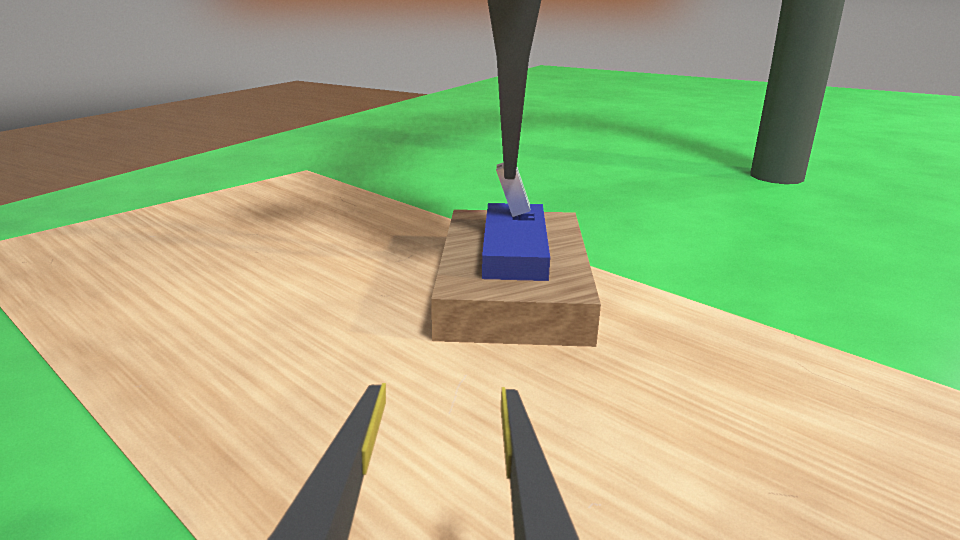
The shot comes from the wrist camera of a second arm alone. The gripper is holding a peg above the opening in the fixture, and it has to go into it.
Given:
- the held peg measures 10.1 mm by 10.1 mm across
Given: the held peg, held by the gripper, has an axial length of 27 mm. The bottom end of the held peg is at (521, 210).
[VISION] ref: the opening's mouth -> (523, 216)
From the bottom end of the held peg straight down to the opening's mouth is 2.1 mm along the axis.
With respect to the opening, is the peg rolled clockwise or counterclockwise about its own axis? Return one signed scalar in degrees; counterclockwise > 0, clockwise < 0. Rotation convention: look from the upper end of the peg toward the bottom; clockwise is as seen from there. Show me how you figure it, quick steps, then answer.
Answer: Across its bottom, its midline runs from (512, 213) to (530, 207)
Matched to the opening, that would run from (512, 213) to (530, 207)
So it's rolled about 0°
Answer: 0
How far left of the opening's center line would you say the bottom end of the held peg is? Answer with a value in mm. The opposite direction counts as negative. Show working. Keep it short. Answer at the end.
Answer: Bottom at (521, 210), opening at (523, 216)
Gap along the axis ≈ 2.1 mm
Pushed straight in, it lands at (521, 214)
Its miss has a component of 2.0 px left
Scale that way ≈ 1.86 px/mm
Offset = 2.0 / 1.86 = 1.1 mm
Answer: +1.1
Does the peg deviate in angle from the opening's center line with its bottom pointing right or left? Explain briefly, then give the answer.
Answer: Bottom at (521, 210)
10 mm back along its center line: (515, 194)
If it were straight, that would be at (522, 192)
The difference has a component of 6.5 px left
At about 1.87 px/mm, that's 6.5 / 1.87 = 3.5 mm
Its upper end leans asin(3.5 / 10) = 20° that way, so its bottom points right
Answer: right
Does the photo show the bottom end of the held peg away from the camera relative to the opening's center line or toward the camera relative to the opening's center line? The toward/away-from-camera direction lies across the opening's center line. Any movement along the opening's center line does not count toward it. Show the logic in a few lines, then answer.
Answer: Bottom at (521, 210), opening at (523, 216)
Gap along the axis ≈ 2.1 mm
Pushed straight in, it lands at (521, 214)
Its miss has a component of 2.0 px away from the camera
Scale that way ≈ 0.63 px/mm
Offset = 2.0 / 0.63 = 3.2 mm
Answer: away
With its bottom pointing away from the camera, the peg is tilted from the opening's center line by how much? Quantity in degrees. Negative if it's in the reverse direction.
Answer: +3
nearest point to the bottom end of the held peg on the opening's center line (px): (523, 212)
